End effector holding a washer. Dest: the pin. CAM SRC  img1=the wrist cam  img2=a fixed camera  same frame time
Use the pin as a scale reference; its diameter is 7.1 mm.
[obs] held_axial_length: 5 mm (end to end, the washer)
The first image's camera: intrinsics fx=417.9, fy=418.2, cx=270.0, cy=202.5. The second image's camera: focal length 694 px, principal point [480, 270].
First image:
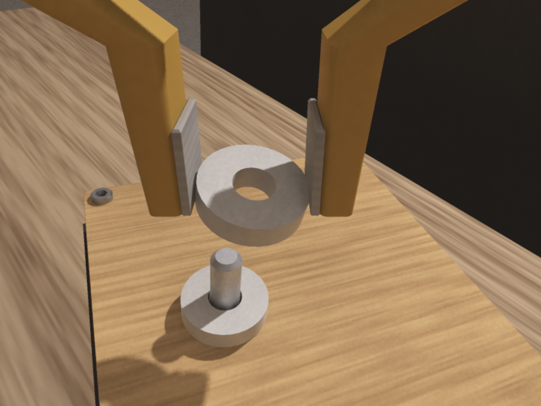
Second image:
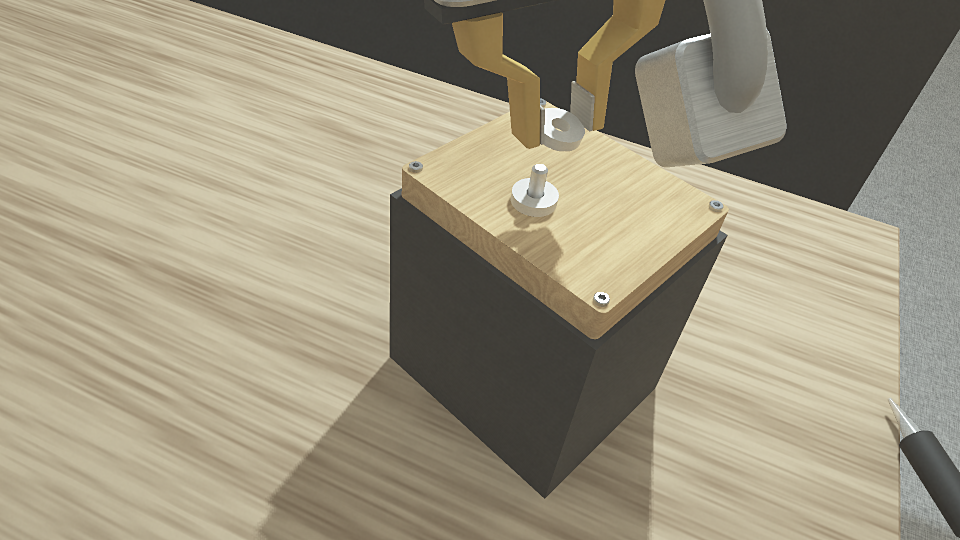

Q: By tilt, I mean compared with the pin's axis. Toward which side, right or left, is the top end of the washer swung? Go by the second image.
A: right
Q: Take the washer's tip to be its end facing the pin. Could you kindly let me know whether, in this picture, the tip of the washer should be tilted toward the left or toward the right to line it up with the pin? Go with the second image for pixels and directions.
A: The tip should be tilted toward the right.
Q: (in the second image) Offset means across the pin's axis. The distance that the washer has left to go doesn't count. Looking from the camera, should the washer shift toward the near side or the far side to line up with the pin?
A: Near side
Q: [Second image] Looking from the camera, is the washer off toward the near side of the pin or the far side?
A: Far side
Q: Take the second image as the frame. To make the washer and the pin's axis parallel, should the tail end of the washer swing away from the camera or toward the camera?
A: away
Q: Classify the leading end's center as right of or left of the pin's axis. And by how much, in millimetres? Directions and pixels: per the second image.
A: right, 4 mm
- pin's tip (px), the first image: [226, 256]
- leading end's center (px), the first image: [250, 202]
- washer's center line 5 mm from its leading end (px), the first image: [254, 185]
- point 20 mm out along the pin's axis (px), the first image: [228, 184]
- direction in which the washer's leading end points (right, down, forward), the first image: [-0.18, 0.65, 0.74]
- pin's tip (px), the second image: [540, 167]
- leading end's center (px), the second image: [556, 134]
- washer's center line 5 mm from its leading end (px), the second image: [560, 125]
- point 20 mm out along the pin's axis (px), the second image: [547, 128]
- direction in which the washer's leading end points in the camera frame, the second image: [-0.24, 0.61, 0.76]
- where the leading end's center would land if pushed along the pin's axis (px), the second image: [550, 166]
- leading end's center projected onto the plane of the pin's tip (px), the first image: [245, 260]
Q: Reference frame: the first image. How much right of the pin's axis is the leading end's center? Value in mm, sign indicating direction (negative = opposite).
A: 4
